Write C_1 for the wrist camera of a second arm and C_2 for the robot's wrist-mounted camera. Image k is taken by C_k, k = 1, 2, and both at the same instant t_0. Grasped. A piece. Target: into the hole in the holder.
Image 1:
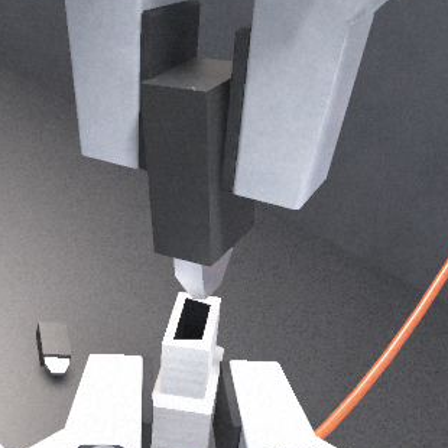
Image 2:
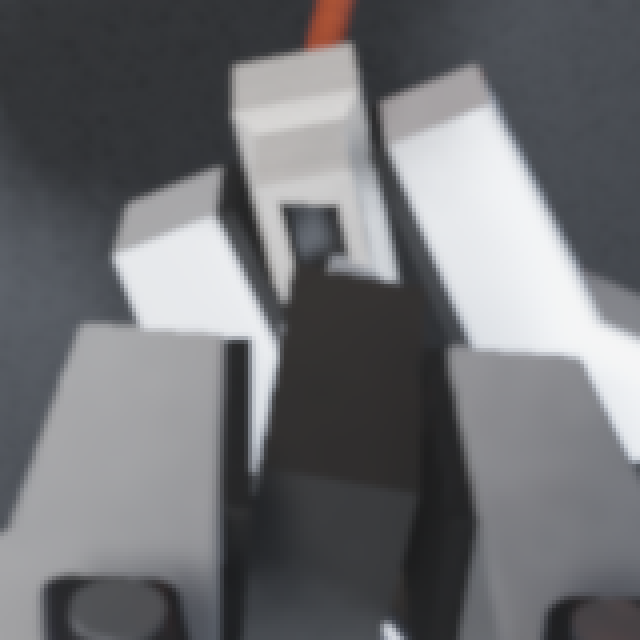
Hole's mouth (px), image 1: (193, 319)
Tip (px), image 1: (207, 291)
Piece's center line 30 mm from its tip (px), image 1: (201, 100)
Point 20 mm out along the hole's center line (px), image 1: (202, 208)
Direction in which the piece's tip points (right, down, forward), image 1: [0.02, 0.79, 0.61]
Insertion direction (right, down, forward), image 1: [-0.09, 0.79, 0.61]
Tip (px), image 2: (348, 292)
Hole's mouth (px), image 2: (323, 268)
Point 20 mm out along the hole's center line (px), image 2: (333, 401)
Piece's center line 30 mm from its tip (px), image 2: (323, 537)
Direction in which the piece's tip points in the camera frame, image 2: [0.01, -0.53, 0.85]
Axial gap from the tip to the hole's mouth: 5.6 mm
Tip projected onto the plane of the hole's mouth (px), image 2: (345, 258)
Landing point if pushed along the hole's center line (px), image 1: (204, 319)

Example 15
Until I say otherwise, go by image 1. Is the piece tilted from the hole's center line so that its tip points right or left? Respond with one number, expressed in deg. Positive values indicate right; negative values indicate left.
6

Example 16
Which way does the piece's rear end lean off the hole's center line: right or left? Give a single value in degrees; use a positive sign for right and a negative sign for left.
-6

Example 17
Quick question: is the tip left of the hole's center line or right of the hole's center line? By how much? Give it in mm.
Right, 1.9 mm

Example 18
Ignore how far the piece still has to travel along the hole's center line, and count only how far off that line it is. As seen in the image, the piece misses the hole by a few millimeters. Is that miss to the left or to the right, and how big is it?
To the right, 1.9 mm

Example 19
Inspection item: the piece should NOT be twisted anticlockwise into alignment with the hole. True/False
False

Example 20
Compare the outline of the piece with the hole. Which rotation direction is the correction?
Counterclockwise

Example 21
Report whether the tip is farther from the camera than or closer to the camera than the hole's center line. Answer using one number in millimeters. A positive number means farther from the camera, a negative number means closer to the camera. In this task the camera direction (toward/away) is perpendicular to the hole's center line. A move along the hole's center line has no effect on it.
0.3
